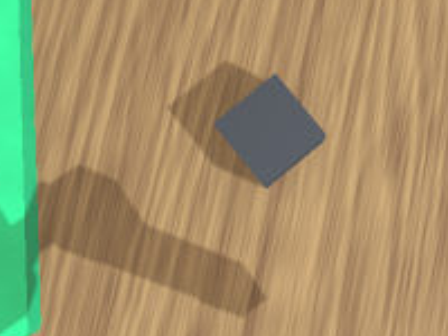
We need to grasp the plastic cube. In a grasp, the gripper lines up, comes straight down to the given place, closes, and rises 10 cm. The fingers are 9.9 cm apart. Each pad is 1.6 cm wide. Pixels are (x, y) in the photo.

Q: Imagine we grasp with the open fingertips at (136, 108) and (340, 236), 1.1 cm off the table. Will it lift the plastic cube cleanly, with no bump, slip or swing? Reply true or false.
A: false
